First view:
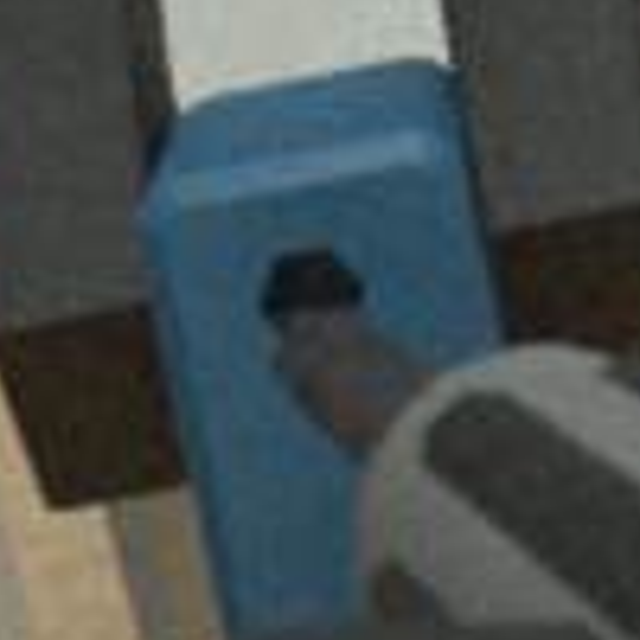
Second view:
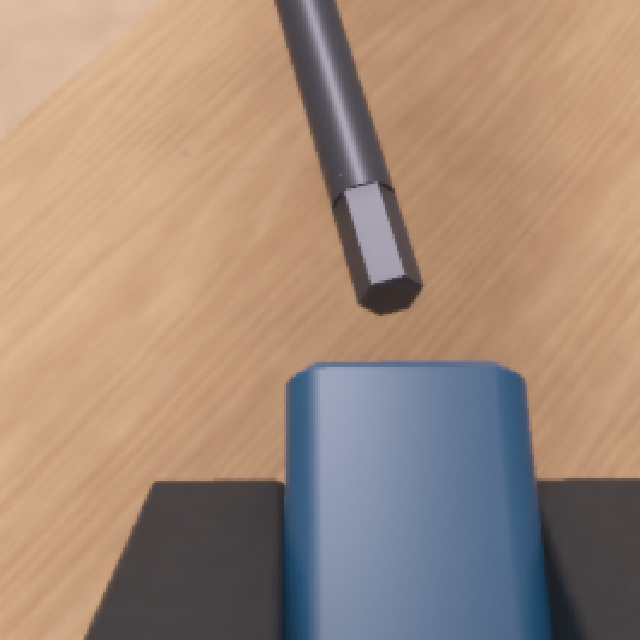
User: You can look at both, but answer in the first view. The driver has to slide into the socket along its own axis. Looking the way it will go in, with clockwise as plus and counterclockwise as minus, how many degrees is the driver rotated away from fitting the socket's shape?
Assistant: +9°

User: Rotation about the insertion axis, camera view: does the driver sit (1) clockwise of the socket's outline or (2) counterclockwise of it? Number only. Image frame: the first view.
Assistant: 1

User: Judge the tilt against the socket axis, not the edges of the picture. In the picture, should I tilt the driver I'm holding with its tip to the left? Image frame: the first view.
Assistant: No

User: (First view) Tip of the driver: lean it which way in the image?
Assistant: Right

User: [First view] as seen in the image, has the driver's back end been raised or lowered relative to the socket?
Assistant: it's been raised.

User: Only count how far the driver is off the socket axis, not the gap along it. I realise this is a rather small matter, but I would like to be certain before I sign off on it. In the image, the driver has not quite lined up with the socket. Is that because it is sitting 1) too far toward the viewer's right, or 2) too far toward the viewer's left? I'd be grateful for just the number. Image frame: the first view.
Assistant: 1

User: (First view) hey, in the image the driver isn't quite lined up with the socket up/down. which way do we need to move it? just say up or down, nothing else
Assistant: up
